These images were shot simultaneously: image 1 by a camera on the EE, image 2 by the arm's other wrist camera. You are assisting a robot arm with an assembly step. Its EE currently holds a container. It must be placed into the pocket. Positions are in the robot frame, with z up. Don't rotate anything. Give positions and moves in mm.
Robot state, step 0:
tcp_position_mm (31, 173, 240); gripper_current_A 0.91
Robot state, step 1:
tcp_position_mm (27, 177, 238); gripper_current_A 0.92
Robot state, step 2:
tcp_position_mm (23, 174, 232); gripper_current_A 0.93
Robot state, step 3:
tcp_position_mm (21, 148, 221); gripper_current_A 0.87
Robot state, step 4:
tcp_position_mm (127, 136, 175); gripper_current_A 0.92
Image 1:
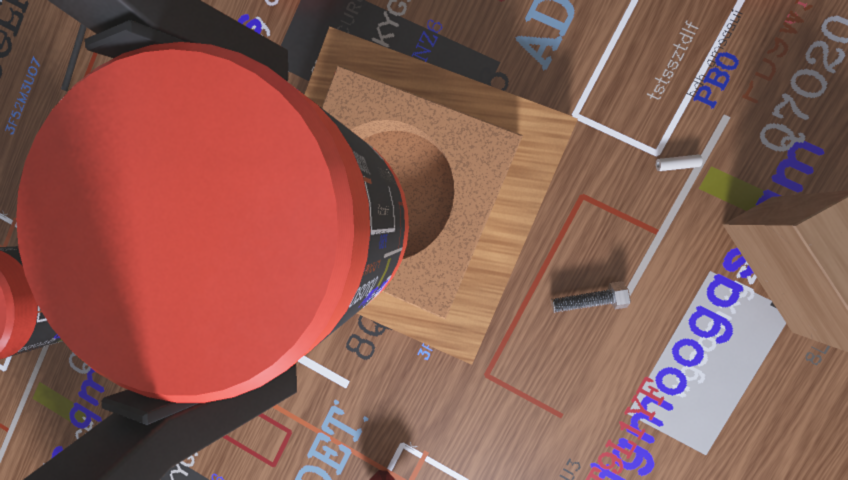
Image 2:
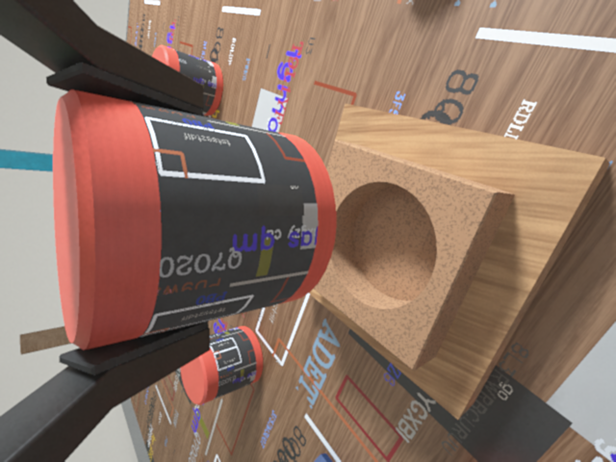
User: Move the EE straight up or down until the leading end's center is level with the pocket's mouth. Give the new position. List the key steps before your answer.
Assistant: Now at (127, 136, 175)
Move by (0, 0, -68)
x: 127 + 0 = 127
y: 136 + 0 = 136
z: 175 - 68 = 107
=> (127, 136, 107)
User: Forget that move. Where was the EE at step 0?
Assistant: (31, 173, 240)
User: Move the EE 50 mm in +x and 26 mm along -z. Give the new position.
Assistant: (177, 136, 149)
